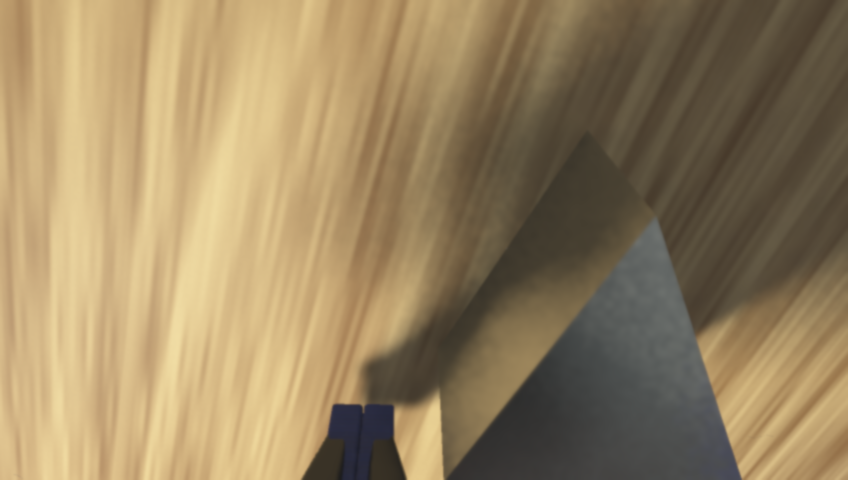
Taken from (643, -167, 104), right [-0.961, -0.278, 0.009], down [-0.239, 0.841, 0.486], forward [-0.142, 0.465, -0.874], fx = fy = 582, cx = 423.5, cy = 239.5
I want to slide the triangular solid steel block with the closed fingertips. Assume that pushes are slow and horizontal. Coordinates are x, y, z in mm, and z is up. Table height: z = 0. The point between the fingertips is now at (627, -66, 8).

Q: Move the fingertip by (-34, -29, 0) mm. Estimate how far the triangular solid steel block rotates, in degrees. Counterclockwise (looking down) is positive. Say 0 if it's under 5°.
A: 0

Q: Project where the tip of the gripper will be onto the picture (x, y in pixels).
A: (549, 362)

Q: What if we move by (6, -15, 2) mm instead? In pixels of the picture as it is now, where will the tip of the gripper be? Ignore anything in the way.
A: (349, 379)

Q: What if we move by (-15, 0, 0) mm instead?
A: (425, 437)

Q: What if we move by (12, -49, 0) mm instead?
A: (359, 231)
